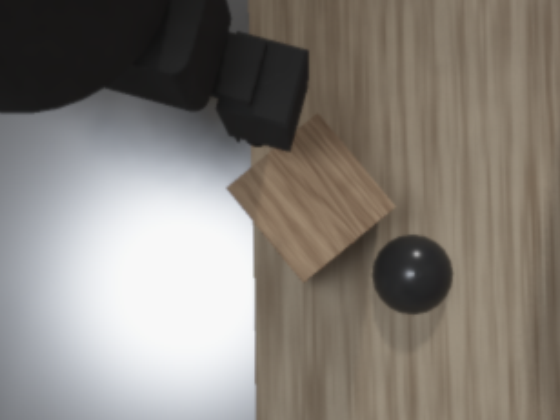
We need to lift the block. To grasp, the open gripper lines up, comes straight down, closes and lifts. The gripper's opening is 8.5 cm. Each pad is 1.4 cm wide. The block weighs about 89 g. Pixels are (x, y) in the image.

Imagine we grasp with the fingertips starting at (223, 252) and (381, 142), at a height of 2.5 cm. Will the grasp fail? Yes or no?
No
